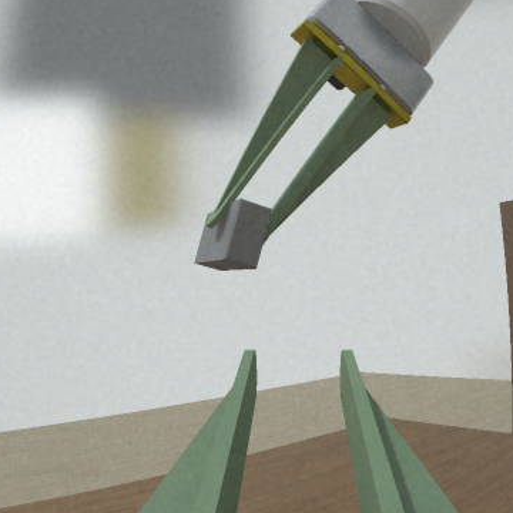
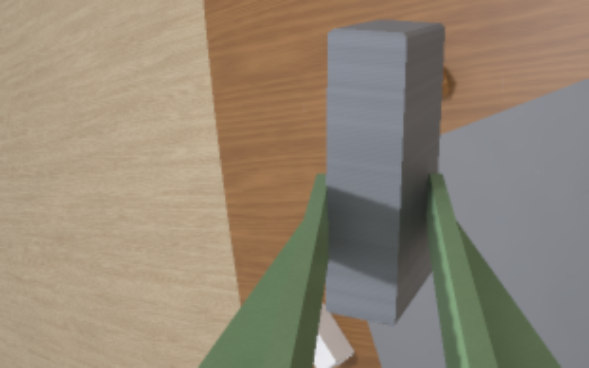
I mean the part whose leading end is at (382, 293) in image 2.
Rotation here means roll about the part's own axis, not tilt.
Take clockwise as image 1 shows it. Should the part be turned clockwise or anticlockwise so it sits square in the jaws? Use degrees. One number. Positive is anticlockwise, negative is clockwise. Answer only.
-20
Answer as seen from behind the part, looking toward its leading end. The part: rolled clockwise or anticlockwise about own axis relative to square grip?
Clockwise
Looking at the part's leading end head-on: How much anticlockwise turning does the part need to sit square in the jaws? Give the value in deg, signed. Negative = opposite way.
-20
